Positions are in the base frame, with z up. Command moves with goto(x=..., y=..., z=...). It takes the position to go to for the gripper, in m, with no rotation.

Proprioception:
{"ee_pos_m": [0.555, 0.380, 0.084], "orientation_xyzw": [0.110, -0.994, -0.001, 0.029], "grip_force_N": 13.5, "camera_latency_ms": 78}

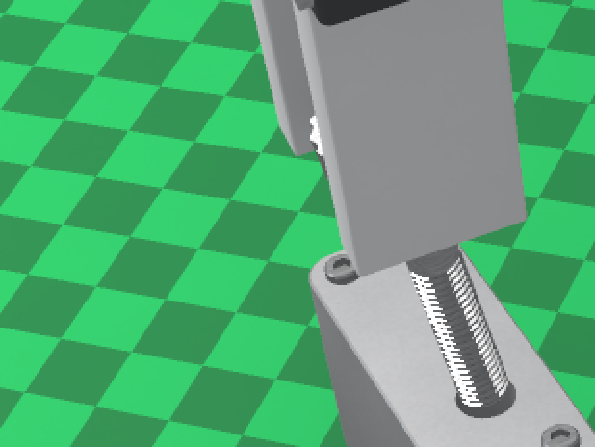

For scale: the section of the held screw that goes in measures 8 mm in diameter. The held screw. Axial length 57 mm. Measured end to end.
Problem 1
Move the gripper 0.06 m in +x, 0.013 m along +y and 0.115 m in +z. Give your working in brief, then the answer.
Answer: Now at [0.555, 0.380, 0.084]
Move by [0.060, 0.013, 0.115]
x: 0.555 + 0.060 = 0.615
y: 0.380 + 0.013 = 0.393
z: 0.084 + 0.115 = 0.199
Final answer: goto(x=0.615, y=0.393, z=0.199)
